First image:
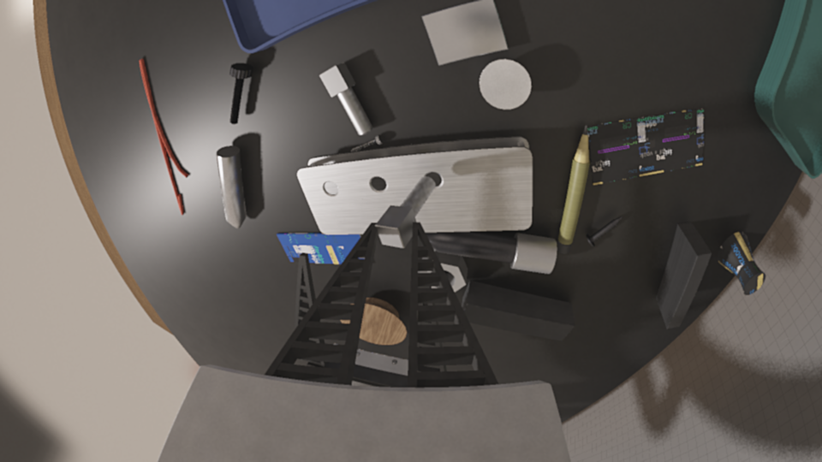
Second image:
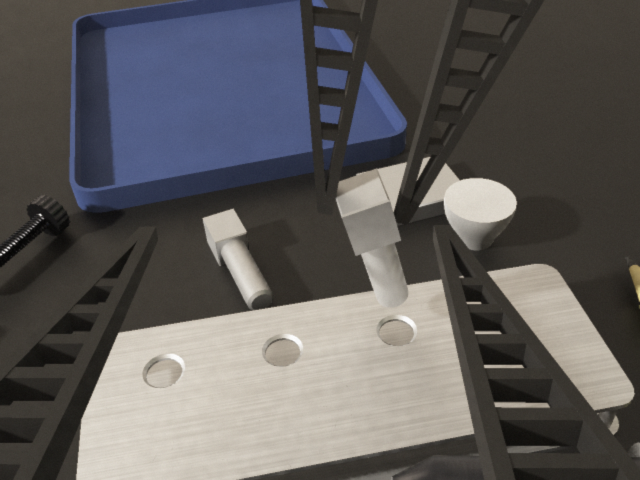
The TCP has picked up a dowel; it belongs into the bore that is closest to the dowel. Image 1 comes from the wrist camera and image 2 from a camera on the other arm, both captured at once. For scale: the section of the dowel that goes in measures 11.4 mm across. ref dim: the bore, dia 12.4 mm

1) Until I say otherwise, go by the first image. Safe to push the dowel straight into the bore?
Not yet. Swing the dowel's tail end 10.7° to the right and 10.5° toward the viewer, pivoting on its tip. Move the dowel 2.6 mm to the right and 4.5 mm away from the viewer. Then guide it straight in.
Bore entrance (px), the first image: x=433, y=180
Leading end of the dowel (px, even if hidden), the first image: x=428, y=182
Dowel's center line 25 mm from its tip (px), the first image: x=411, y=205
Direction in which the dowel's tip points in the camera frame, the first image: [0.44, -0.65, 0.62]
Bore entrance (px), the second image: x=396, y=330
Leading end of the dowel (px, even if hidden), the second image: x=393, y=296
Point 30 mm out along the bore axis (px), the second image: x=400, y=270
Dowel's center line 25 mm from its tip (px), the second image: x=378, y=252
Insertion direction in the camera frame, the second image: [0.04, 0.74, 0.67]
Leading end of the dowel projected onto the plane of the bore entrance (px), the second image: x=391, y=319
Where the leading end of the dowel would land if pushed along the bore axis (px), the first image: x=431, y=173
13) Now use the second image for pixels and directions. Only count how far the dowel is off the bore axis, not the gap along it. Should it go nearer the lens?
Yes
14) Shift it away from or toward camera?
Toward
